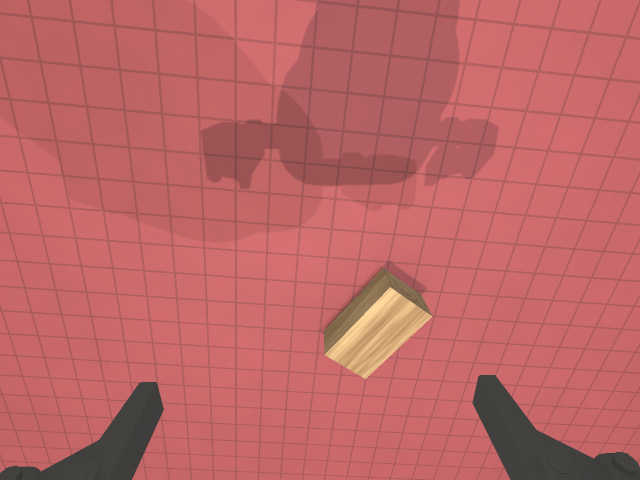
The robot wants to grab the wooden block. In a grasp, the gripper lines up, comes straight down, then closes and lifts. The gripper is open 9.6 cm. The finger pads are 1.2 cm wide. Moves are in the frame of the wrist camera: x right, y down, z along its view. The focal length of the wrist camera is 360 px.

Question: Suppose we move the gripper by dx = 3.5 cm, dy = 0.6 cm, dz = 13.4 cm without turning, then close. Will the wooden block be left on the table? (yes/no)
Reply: no

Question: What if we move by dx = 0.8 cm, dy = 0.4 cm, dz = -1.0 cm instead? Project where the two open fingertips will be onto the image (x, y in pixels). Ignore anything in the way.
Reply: (173, 425) and (518, 418)

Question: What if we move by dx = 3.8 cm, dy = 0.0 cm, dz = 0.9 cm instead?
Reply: (289, 384) and (579, 378)

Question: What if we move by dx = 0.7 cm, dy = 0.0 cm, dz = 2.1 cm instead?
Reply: (204, 371) and (468, 365)

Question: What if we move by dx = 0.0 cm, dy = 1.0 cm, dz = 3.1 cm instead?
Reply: (195, 387) and (441, 381)

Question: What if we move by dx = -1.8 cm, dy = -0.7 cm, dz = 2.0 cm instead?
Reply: (135, 353) and (400, 348)

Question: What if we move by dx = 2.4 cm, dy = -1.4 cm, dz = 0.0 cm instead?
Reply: (239, 349) and (553, 343)

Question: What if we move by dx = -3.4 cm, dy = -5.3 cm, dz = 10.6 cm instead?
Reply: (181, 231) and (342, 228)

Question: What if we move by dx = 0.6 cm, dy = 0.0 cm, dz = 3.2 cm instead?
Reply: (213, 360) and (456, 355)
